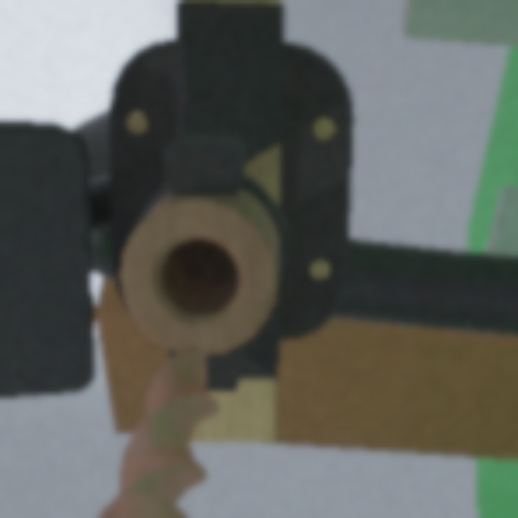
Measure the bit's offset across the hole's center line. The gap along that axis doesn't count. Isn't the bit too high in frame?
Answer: No
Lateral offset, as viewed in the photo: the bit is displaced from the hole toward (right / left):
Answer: Left
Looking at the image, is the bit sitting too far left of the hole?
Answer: Yes
